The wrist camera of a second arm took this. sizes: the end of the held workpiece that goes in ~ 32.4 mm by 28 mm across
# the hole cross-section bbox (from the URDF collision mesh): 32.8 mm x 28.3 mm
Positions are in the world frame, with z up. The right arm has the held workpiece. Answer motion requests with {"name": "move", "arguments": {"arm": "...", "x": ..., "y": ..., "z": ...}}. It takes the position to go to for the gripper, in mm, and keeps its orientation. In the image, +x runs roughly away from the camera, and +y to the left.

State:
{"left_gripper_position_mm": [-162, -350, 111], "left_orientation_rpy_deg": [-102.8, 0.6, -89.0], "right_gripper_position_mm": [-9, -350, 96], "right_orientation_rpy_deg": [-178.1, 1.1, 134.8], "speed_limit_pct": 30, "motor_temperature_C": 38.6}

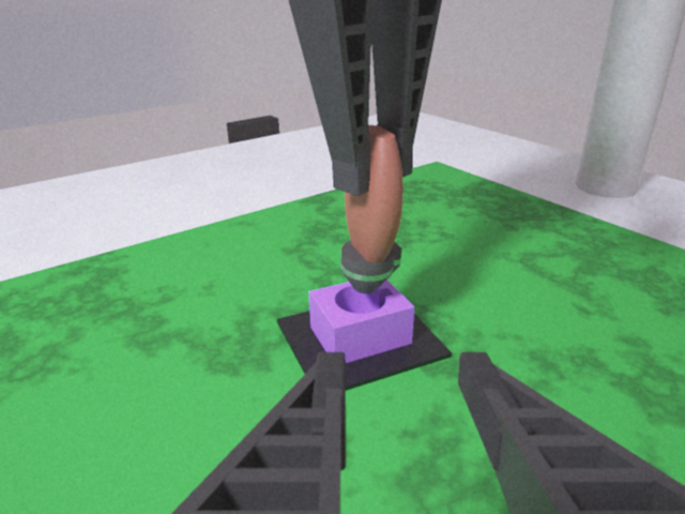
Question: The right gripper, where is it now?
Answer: [-9, -350, 96]
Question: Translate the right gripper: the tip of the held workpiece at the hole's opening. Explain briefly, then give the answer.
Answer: Now at [-9, -350, 96]
Move by [-2, 3, -6]
x: -9 - 2 = -11
y: -350 + 3 = -347
z: 96 - 6 = 90
So: {"name": "move", "arguments": {"arm": "right", "x": -11, "y": -347, "z": 90}}
